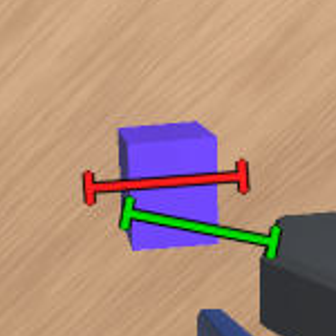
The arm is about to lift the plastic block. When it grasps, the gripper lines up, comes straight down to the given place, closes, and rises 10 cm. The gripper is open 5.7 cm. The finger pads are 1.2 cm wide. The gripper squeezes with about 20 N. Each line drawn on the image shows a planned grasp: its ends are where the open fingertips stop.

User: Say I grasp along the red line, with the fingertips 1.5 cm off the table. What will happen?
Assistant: It's held firmly, and lifts cleanly.
